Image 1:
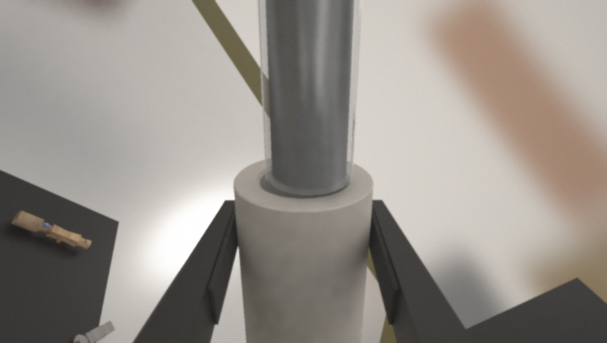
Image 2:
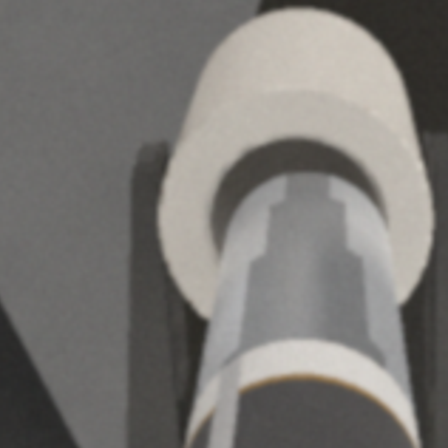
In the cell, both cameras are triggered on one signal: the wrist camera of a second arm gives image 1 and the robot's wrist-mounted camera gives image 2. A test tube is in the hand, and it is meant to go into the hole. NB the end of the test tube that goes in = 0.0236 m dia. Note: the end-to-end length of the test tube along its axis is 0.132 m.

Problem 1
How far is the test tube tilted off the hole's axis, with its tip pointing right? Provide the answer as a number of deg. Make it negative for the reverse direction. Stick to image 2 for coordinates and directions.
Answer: 0
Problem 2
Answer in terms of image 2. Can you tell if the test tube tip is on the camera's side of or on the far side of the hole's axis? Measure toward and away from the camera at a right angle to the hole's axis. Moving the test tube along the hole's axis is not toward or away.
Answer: far side
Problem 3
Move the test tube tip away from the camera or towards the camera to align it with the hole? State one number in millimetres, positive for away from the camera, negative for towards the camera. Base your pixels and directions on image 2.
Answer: -3
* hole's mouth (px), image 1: (303, 177)
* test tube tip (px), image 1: (309, 177)
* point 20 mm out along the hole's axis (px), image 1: (303, 107)
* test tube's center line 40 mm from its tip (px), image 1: (309, 19)
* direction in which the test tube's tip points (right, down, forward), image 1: [0.00, 0.92, 0.38]
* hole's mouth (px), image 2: (295, 225)
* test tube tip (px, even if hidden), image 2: (307, 251)
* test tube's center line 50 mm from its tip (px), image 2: (304, 388)
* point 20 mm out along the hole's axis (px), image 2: (293, 269)
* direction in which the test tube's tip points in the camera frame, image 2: [-0.02, -0.45, 0.89]
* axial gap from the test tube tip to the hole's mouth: 1 mm
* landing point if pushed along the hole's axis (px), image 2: (307, 248)
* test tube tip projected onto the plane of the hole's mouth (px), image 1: (309, 182)
